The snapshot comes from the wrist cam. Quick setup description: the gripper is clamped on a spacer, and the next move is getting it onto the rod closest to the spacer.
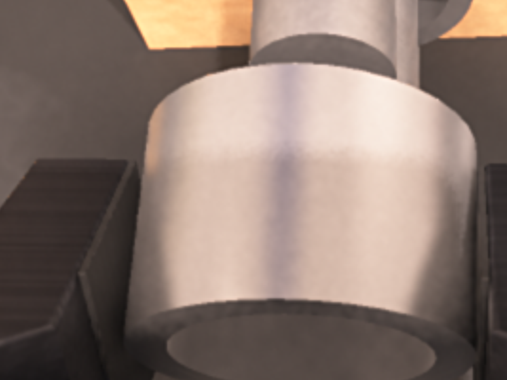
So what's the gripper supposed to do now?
It's lined up and straight, so push it straight on.
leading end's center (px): (315, 148)
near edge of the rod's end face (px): (324, 33)
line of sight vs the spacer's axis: 63°
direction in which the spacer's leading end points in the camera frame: [0.01, -0.94, 0.35]
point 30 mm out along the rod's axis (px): (315, 368)
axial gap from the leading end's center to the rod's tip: 7.2 mm
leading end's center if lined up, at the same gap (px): (321, 140)
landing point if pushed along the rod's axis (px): (317, 84)
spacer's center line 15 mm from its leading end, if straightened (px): (311, 292)
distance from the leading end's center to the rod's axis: 1.7 mm
